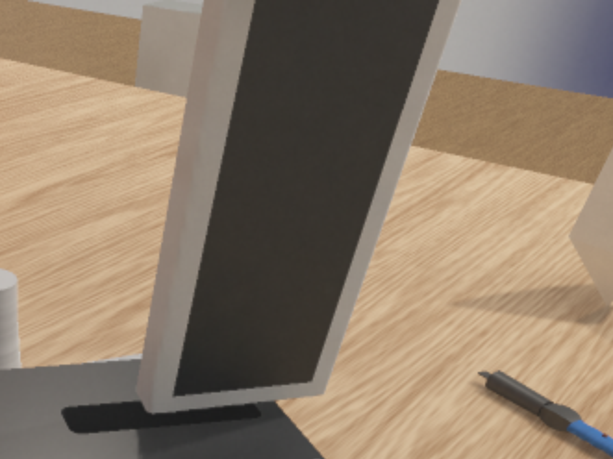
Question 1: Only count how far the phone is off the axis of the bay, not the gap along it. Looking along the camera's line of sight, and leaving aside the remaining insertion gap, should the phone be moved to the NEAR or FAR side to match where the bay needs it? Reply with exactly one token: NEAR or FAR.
NEAR

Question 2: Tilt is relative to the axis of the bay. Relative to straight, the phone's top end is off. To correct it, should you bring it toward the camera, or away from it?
away

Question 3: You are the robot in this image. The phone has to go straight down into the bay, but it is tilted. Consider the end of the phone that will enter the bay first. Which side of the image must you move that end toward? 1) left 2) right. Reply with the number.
2

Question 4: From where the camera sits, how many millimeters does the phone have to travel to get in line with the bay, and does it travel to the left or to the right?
15.2 mm, to the left
